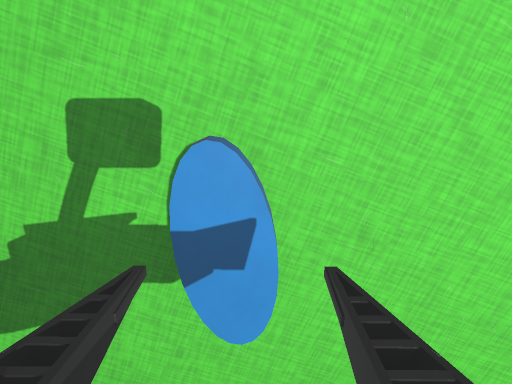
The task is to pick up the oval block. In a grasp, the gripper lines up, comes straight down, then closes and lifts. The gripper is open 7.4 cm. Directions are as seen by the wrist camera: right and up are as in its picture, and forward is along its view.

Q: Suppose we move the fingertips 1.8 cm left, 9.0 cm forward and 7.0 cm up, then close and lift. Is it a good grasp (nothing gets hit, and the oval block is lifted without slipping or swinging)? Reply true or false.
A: false

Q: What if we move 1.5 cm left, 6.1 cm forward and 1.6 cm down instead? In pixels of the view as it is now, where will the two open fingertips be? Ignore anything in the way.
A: [156, 273] and [278, 273]

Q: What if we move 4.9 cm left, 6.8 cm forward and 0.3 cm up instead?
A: [104, 239] and [222, 240]

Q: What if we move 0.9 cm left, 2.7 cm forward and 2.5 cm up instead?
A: [147, 208] and [295, 208]
